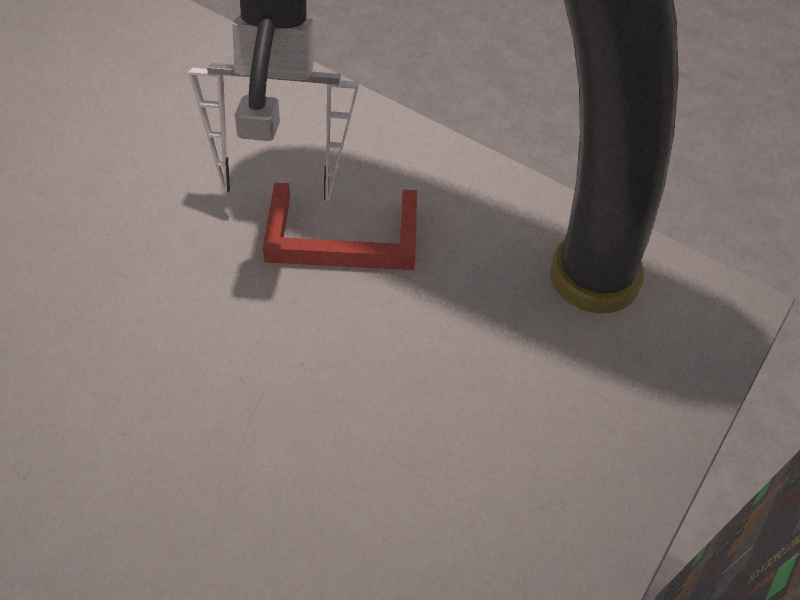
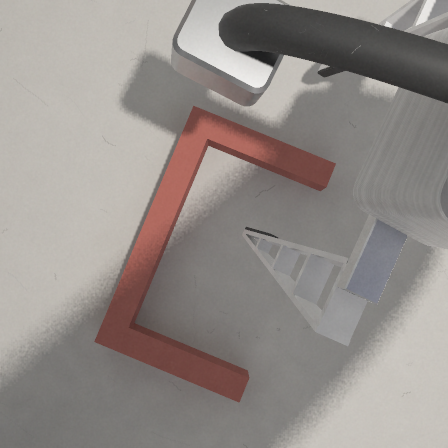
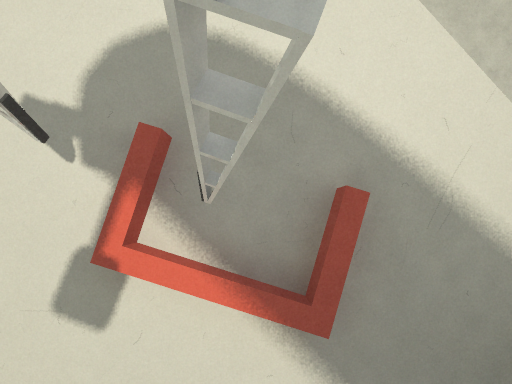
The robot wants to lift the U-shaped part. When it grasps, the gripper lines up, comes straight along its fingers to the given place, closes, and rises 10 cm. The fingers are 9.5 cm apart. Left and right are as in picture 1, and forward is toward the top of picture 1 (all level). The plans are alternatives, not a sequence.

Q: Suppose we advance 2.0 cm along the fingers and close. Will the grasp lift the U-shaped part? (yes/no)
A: yes

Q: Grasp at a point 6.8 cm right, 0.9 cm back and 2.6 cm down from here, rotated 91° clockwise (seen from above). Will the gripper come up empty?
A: Yes.

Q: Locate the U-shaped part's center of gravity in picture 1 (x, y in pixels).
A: [341, 236]

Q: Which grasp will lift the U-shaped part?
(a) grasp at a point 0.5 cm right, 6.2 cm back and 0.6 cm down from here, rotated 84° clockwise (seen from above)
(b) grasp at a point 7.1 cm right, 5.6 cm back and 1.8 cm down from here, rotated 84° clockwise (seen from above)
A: (b)

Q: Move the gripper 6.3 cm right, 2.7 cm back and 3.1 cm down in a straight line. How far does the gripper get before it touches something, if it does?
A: About 4.8 cm

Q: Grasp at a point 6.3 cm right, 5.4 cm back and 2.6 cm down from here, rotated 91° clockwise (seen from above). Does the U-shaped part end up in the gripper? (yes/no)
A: yes

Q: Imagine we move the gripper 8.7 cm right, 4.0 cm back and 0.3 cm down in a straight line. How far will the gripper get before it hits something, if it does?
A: All the way

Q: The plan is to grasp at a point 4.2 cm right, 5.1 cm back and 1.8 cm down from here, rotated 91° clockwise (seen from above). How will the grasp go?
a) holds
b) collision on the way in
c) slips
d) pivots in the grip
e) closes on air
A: a

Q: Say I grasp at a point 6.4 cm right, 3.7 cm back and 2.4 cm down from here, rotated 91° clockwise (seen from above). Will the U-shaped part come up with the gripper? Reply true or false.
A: true

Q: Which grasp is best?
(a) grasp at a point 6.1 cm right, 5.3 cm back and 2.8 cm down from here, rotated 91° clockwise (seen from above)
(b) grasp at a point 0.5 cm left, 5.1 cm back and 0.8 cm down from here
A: (a)

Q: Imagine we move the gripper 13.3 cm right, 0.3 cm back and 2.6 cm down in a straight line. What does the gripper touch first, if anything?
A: The U-shaped part
